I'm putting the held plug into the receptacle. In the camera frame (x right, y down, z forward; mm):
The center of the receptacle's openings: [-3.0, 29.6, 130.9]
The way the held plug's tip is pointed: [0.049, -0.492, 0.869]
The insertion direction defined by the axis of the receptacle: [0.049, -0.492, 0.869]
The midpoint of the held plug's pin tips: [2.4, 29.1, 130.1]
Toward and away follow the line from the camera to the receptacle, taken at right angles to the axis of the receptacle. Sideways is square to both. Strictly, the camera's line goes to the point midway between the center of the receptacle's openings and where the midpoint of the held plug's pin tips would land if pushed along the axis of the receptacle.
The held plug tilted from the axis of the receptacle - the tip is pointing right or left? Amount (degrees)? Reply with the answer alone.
0°

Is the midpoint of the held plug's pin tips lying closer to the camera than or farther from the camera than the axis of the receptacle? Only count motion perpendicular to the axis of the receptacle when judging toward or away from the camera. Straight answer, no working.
closer

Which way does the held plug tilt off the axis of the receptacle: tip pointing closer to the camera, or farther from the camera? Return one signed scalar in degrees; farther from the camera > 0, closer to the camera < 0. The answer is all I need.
0

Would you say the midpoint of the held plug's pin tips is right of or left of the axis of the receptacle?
right
